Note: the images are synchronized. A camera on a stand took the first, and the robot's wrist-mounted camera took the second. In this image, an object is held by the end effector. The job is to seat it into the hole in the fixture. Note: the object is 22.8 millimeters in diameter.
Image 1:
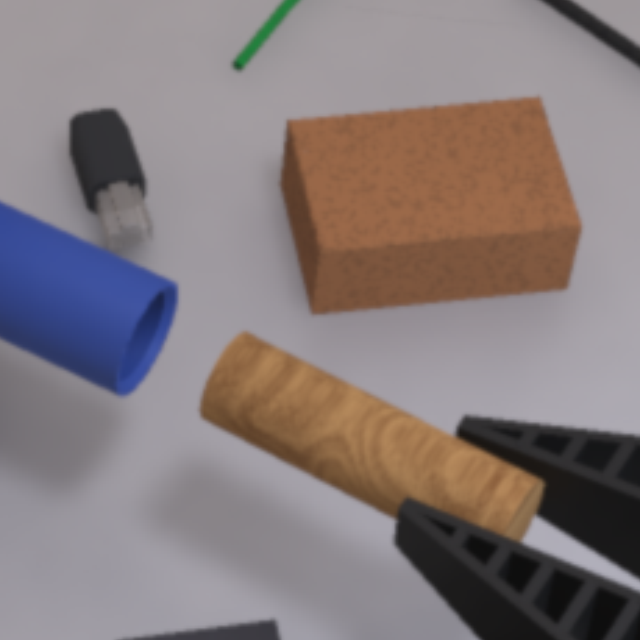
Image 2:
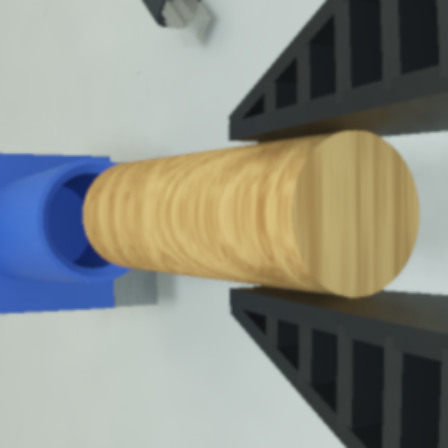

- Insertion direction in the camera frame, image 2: [-0.53, 0.07, 0.85]
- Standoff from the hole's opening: 20.7 mm
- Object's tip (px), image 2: (132, 214)
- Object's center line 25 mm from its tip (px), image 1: (318, 423)
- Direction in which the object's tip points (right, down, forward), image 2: [-0.50, 0.01, 0.86]
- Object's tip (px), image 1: (225, 375)
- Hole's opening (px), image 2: (96, 220)

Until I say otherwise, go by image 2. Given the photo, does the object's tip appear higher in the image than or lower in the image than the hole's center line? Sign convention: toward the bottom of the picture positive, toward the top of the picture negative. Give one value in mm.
0.0

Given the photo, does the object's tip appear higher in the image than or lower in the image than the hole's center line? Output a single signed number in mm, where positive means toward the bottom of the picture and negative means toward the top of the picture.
0.0
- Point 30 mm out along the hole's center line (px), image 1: (261, 393)
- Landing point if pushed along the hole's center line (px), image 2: (95, 220)

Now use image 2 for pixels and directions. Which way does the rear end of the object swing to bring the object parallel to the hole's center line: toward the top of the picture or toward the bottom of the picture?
Up

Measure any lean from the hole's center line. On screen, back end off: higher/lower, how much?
Lower, 3°
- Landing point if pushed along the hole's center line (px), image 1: (147, 339)
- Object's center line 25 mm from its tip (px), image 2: (185, 214)
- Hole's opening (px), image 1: (147, 339)

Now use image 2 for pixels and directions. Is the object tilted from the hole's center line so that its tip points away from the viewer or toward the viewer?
Away

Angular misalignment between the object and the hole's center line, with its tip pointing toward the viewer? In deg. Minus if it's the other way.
-2
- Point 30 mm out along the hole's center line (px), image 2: (152, 212)

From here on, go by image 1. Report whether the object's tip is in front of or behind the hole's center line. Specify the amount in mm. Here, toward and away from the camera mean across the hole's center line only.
0.1 mm in front
